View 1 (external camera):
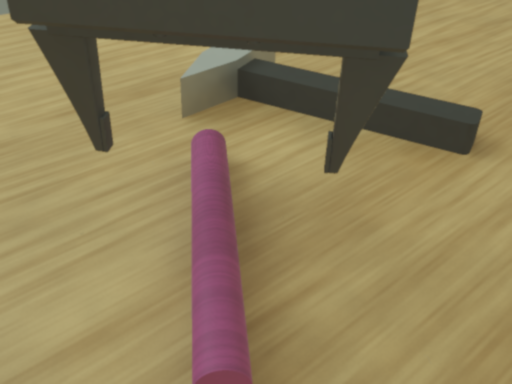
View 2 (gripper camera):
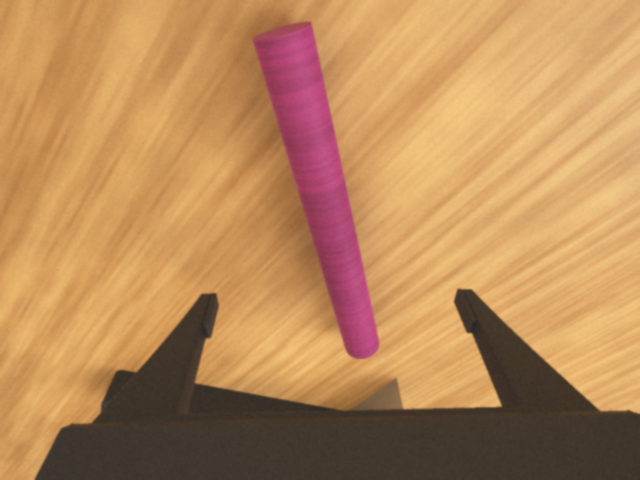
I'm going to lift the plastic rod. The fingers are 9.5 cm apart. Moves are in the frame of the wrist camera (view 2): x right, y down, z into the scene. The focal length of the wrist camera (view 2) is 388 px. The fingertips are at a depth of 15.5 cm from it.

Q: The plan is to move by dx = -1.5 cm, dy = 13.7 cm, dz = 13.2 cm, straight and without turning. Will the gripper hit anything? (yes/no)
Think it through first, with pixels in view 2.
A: Path of the gripper's tip: (337, 296) to (308, 455)
Height above the table: 4.8 cm to 2.3 cm
After 14.5 cm, a finger hits the hammer at (385, 430).
Answer: yes

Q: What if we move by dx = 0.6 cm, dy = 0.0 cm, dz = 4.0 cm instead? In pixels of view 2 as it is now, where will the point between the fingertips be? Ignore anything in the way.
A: (345, 285)

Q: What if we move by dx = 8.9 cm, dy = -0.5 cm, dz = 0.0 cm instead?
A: (559, 284)

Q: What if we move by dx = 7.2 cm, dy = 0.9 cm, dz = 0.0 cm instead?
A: (517, 318)

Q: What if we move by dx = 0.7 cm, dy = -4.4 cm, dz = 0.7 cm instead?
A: (354, 189)
